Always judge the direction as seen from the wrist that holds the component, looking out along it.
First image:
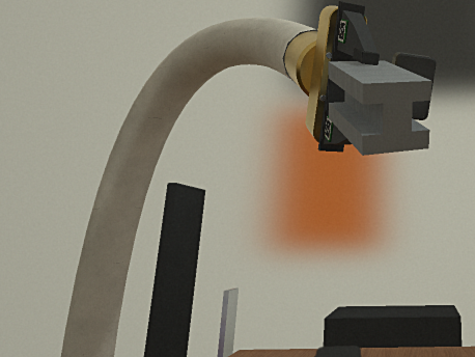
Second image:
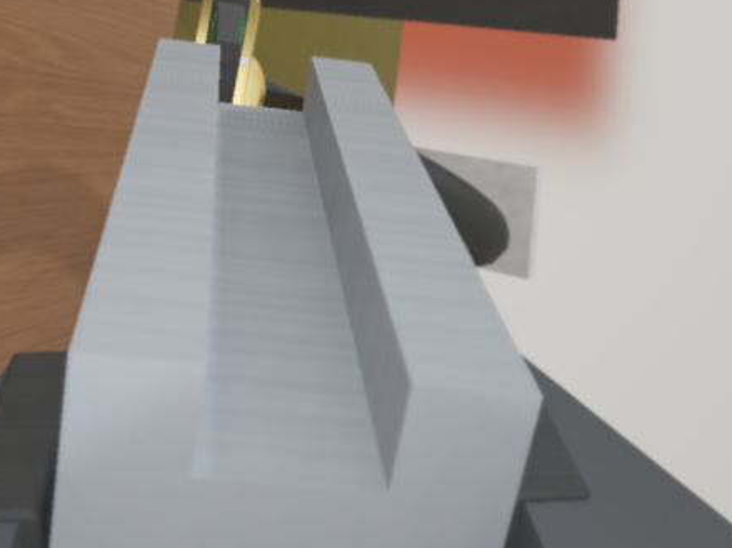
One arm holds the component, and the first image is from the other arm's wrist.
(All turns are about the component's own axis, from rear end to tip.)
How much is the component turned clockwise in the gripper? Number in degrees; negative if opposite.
+9
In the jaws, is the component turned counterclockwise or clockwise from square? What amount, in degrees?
clockwise, 9°
